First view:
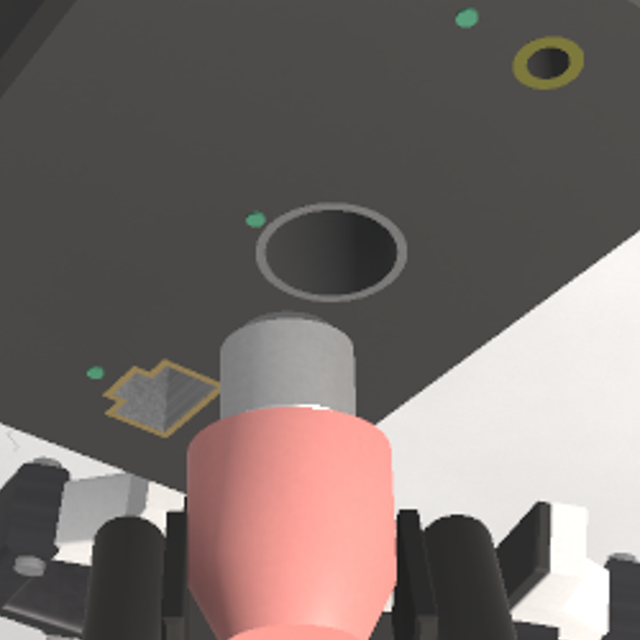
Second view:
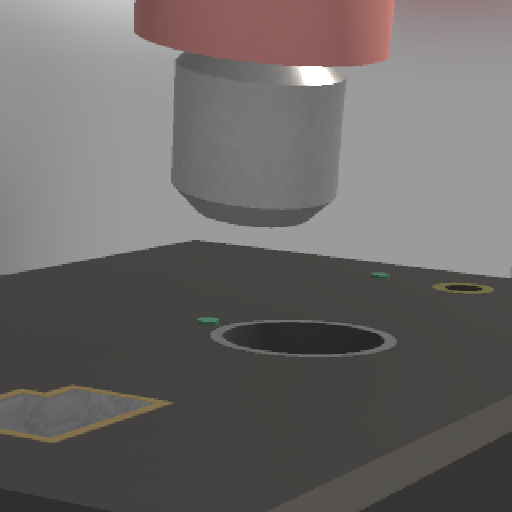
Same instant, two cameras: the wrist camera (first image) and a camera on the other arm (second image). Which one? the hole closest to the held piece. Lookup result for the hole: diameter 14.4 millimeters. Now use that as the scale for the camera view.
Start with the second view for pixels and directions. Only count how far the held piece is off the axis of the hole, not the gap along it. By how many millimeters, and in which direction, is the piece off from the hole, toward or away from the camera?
0.9 mm toward the camera
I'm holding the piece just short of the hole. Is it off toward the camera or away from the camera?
It's off toward the camera.
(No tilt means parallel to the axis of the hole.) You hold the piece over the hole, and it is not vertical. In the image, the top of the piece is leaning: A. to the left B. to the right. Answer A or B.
B
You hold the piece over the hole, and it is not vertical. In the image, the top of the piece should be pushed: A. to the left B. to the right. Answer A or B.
A
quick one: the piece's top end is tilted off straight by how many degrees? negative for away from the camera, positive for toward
+7°
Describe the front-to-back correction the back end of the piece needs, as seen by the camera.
Leaning away from the camera
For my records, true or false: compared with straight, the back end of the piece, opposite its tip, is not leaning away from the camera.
True
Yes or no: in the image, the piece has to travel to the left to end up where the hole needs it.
No
